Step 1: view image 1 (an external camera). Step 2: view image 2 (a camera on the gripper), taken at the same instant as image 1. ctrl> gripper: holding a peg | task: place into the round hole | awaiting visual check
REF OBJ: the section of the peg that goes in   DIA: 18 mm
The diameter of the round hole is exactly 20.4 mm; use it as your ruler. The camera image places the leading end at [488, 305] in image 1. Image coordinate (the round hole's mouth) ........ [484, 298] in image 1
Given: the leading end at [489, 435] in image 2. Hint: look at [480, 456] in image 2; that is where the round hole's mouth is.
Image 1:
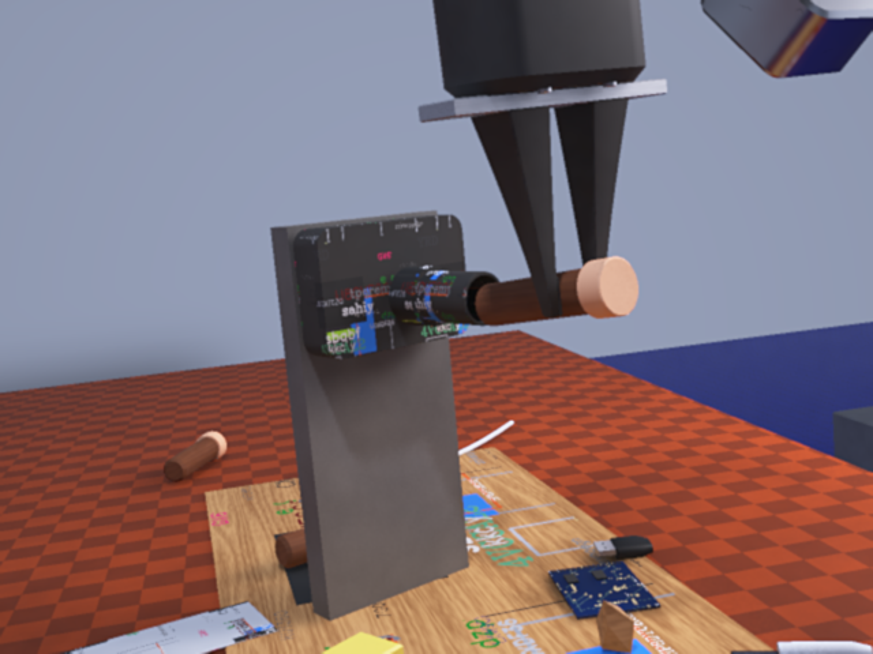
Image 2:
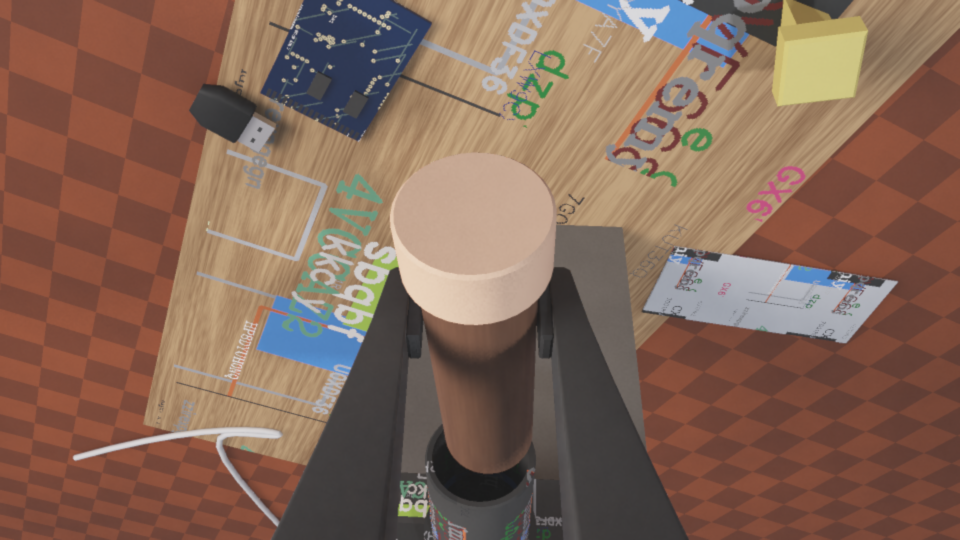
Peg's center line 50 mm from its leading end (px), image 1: [575, 292]
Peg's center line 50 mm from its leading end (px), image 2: [479, 302]
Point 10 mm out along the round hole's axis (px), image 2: [480, 431]
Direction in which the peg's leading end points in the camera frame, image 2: [0.04, 0.59, 0.81]
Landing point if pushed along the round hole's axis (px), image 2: [488, 445]
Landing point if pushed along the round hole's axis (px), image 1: [482, 305]

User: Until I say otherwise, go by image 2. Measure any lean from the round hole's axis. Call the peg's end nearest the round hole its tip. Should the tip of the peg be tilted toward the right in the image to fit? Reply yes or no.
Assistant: no

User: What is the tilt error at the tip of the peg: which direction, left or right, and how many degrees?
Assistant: Right, 2.1°

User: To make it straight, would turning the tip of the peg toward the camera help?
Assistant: Yes

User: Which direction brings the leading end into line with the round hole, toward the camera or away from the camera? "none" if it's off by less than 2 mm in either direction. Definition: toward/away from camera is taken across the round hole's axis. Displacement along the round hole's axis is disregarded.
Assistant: Toward

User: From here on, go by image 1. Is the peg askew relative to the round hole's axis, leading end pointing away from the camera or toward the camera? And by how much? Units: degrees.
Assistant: Toward, 0.5 degrees

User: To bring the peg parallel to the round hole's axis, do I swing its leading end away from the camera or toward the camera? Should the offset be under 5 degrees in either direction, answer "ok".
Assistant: ok

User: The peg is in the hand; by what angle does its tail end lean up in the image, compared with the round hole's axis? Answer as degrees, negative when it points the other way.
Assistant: 7.6
